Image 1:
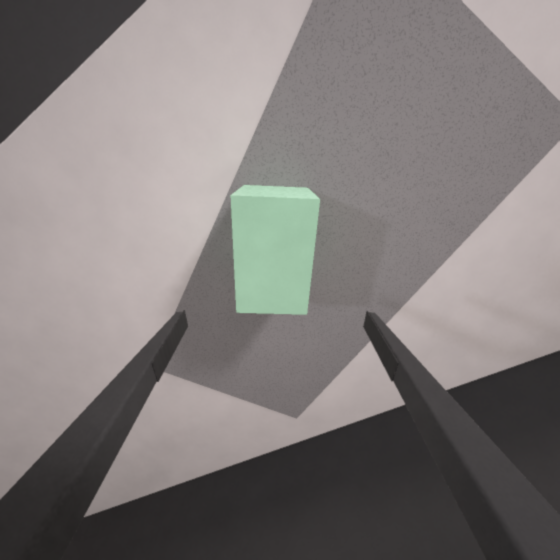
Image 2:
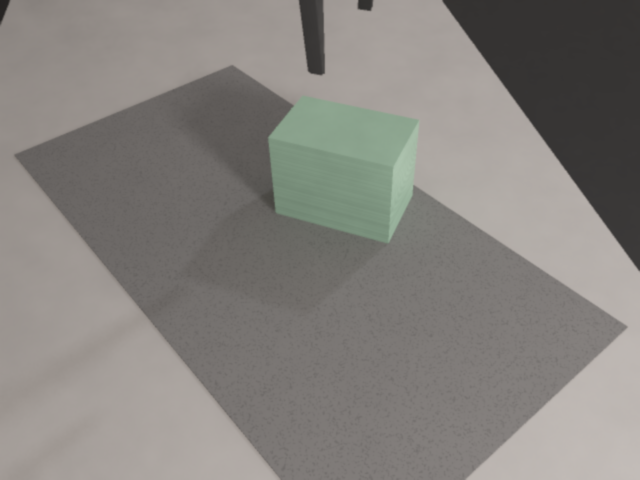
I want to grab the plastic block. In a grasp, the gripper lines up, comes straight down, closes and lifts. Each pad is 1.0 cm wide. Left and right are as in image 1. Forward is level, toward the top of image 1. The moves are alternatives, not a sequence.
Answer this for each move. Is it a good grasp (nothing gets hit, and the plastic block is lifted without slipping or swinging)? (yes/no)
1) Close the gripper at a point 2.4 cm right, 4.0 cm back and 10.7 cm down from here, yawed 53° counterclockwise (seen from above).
no
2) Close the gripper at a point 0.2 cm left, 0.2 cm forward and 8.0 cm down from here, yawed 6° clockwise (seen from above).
yes
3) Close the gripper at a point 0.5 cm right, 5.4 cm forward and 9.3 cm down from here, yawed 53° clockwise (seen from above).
no
